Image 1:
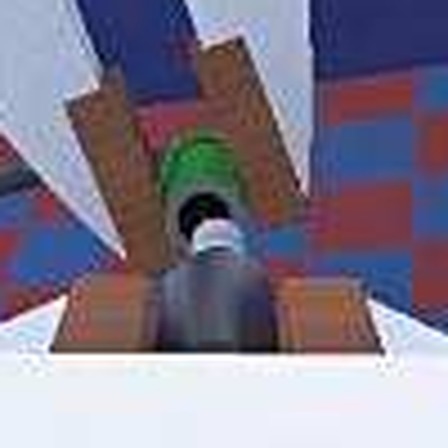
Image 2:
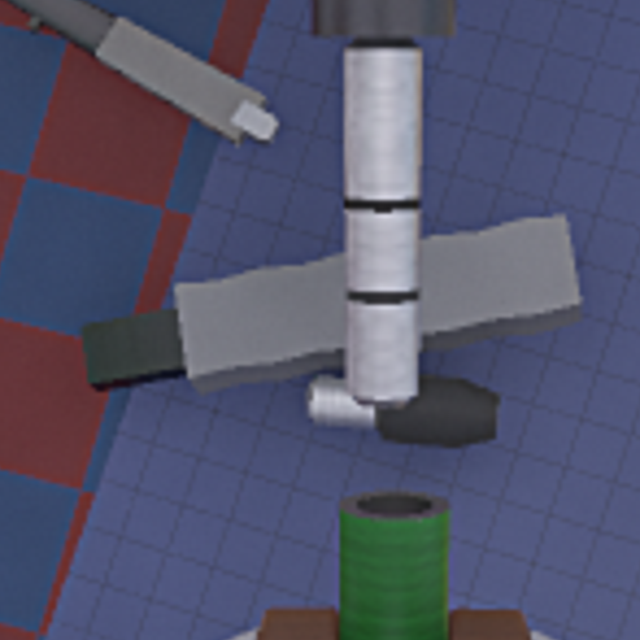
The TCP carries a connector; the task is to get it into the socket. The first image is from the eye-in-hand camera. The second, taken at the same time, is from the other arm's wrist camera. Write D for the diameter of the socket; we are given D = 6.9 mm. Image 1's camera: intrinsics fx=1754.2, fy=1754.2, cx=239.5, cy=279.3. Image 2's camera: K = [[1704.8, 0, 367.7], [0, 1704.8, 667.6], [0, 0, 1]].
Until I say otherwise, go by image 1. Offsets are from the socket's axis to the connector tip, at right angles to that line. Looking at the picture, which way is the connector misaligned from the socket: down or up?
Down
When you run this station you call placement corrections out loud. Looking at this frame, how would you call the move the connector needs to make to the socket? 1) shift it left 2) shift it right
1
